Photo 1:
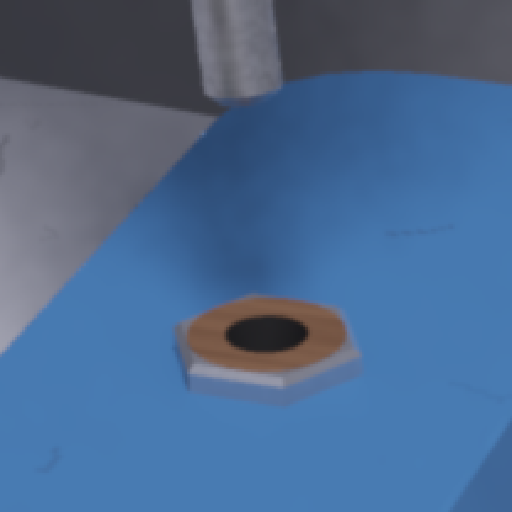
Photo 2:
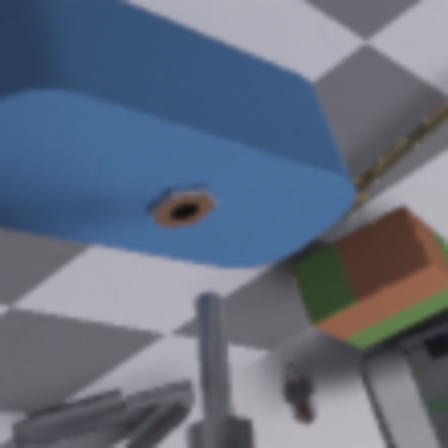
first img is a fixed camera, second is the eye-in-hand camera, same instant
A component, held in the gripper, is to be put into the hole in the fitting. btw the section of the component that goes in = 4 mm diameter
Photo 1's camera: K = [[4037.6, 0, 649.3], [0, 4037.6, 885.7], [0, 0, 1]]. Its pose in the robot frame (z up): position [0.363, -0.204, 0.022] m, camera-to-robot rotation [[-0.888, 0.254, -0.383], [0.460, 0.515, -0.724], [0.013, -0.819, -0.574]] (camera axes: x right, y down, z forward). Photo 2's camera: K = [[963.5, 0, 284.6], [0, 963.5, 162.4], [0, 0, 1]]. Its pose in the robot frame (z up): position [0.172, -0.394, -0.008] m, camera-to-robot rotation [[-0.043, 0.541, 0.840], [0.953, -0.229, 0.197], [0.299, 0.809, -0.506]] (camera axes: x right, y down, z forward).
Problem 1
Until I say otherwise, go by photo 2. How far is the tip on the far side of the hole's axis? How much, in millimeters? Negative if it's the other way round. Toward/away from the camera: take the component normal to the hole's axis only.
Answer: 0.5
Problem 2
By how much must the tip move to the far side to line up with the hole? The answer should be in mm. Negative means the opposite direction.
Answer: -0.5
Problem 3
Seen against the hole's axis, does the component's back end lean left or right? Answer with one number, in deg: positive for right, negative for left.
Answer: -11
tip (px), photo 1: [245, 98]
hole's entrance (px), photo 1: [266, 334]
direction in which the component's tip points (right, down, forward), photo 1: [0.10, 0.89, 0.44]
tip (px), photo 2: [208, 296]
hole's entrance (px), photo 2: [184, 211]
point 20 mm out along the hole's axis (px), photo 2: [221, 337]
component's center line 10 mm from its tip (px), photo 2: [214, 366]
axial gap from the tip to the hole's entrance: 13.4 mm
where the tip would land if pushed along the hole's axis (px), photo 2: [183, 213]
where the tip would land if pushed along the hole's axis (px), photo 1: [256, 336]
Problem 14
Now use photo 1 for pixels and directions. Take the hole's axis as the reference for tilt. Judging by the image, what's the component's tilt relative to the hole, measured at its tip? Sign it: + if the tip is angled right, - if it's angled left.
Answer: 5°
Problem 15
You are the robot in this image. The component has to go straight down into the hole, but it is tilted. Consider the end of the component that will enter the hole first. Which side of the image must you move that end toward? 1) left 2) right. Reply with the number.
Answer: 1
